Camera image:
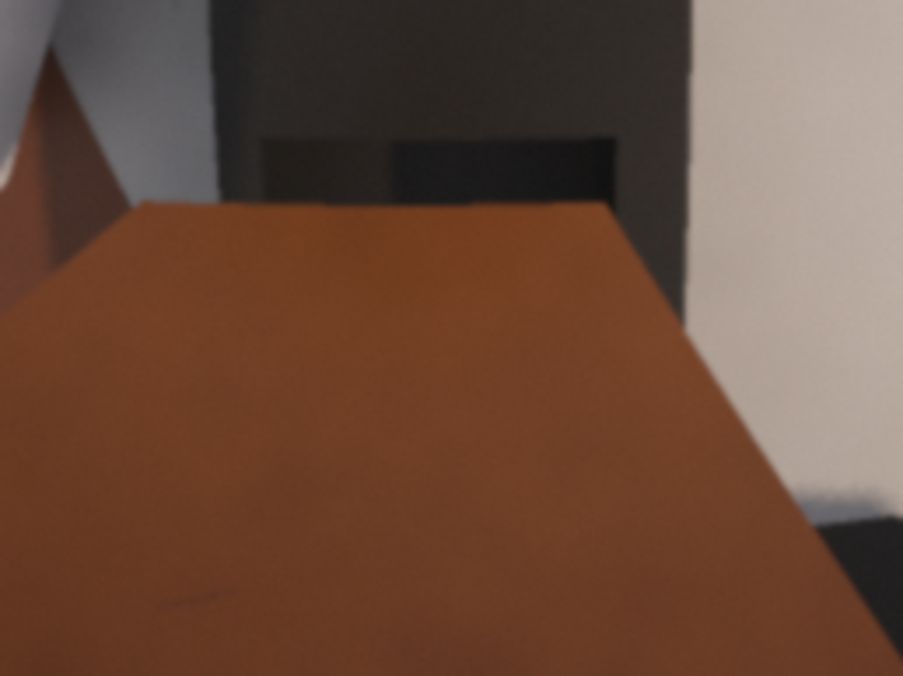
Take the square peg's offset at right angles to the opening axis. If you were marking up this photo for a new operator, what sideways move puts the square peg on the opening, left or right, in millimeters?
Right, 4.2 mm
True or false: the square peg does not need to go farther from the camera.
False
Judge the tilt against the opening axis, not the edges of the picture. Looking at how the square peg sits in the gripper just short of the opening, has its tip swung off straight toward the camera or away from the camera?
Its tip has swung 7° away from the camera.
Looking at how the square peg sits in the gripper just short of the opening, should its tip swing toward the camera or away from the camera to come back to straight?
Its tip should swing 7° toward the camera.
